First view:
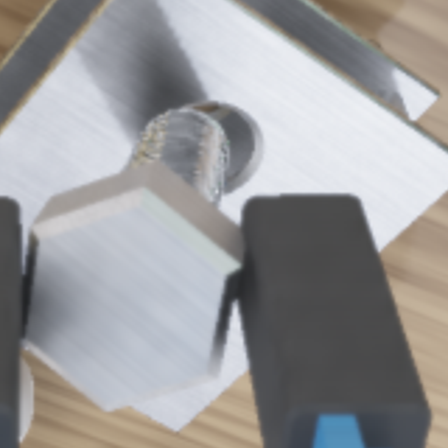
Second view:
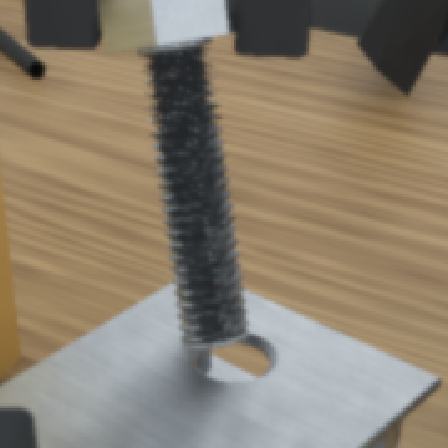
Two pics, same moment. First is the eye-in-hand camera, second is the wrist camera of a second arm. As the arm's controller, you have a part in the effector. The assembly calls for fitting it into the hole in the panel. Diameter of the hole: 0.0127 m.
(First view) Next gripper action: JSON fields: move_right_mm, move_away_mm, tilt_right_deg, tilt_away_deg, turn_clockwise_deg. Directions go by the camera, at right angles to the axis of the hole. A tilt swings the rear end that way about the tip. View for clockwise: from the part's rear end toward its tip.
{"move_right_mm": 2.8, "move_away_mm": 1.7, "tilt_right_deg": 7, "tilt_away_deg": 21, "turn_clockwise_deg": 0}
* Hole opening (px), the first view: (205, 151)
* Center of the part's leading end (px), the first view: (183, 153)
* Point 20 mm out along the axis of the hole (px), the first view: (221, 245)
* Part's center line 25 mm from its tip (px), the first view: (162, 207)
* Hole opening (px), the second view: (233, 355)
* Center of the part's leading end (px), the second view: (215, 339)
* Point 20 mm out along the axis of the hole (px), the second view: (239, 249)
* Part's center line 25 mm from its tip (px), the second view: (194, 187)
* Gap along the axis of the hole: 0.22 cm
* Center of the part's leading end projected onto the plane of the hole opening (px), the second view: (215, 350)
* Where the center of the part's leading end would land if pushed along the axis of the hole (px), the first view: (182, 144)
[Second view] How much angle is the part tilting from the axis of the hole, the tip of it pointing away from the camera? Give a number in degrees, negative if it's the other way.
-19
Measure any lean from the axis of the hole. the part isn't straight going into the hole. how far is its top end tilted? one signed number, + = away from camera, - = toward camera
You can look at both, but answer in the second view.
+19°
